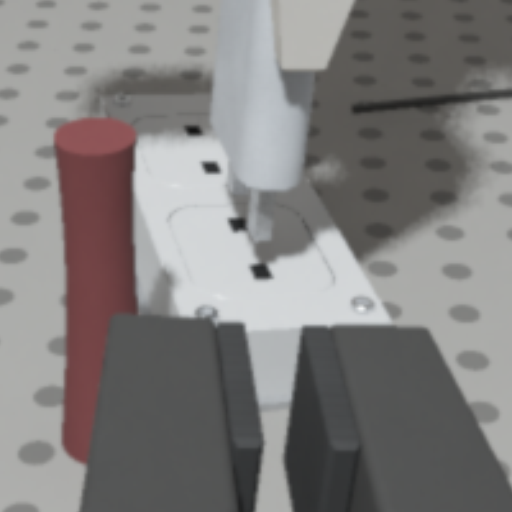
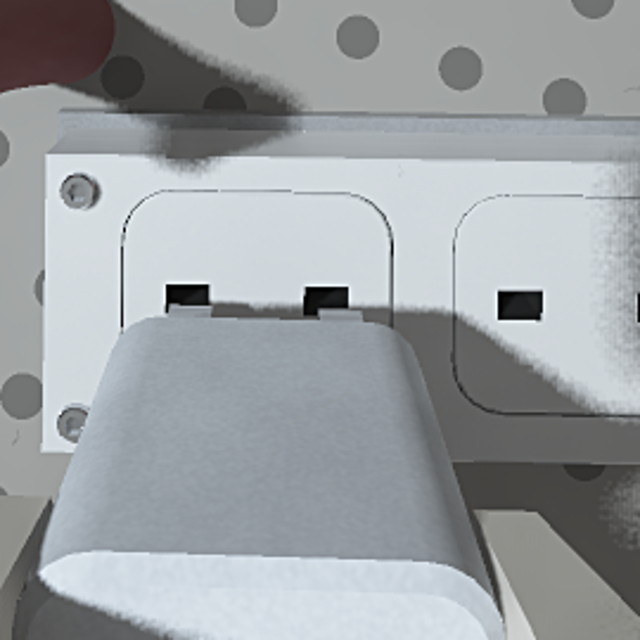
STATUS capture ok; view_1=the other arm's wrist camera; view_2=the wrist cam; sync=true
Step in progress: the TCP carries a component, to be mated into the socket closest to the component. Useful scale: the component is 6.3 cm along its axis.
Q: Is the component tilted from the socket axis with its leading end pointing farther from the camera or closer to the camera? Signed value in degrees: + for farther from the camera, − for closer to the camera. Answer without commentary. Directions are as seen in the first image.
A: 0
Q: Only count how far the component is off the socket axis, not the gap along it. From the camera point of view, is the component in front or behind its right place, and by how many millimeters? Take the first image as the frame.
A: Behind, 1.0 mm
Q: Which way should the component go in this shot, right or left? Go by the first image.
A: It should go right.
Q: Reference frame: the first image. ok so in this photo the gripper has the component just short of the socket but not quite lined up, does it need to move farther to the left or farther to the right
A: farther to the right
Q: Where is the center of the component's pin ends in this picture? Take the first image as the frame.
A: (247, 211)
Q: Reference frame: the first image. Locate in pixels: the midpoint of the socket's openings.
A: (249, 247)
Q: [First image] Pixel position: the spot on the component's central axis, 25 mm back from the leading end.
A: (257, 117)
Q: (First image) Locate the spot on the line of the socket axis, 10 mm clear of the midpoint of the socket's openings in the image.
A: (253, 211)
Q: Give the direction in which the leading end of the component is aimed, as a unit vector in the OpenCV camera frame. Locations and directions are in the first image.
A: [-0.10, 0.87, 0.49]
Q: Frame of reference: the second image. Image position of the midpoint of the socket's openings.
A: (256, 300)
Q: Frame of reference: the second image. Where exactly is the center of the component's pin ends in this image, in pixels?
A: (265, 319)
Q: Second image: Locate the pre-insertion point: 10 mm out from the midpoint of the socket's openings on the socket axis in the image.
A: (255, 328)
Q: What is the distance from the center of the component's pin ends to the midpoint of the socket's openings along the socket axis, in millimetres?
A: 9.3
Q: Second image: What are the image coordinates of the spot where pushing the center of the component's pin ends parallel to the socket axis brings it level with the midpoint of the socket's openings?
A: (265, 294)
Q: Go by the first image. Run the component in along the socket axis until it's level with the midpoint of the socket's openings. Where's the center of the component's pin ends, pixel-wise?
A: (243, 245)
